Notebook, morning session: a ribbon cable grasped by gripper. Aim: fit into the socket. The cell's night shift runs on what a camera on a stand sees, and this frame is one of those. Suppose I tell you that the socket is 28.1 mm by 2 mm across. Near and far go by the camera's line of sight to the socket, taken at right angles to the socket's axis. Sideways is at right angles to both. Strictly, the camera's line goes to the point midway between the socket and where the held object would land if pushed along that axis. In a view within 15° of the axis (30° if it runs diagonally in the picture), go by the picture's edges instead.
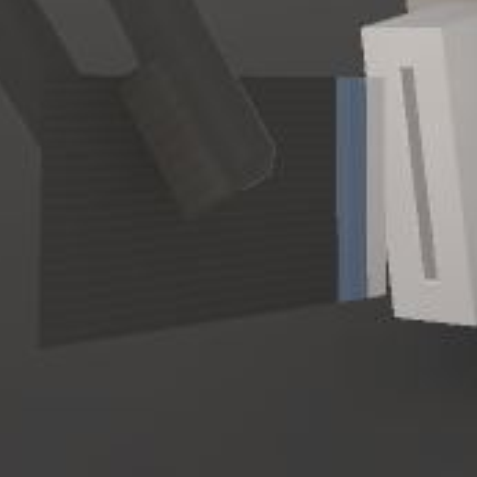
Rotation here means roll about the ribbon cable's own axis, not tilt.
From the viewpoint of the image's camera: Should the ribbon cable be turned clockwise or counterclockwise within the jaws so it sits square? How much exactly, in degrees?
25° counterclockwise

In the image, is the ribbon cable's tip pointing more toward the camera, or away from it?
away
